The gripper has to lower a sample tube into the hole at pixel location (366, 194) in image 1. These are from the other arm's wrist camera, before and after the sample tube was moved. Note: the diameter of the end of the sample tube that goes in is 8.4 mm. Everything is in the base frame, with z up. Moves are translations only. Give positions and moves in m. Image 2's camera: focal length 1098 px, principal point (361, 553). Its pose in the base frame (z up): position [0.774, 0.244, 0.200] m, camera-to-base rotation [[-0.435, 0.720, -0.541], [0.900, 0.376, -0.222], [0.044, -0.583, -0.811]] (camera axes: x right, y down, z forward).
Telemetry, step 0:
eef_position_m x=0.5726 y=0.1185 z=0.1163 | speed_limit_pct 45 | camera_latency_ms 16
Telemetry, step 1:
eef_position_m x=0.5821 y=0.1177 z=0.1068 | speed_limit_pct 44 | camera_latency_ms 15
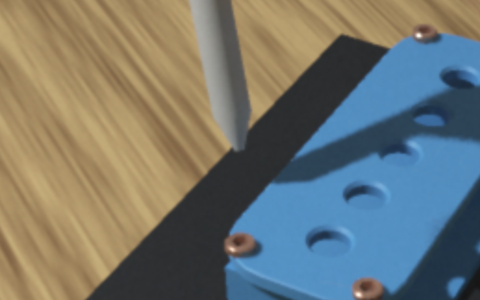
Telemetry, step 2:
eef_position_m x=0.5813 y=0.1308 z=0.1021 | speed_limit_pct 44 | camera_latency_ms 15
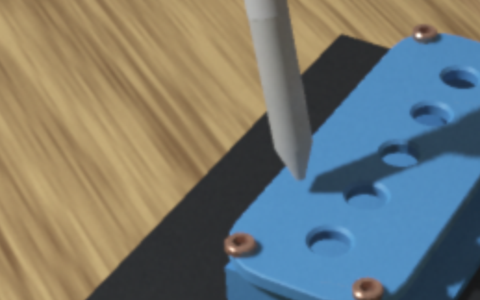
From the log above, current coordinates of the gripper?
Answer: x=0.5813 y=0.1308 z=0.1021
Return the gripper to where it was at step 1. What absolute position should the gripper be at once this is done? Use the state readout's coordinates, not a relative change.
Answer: x=0.5821 y=0.1177 z=0.1068
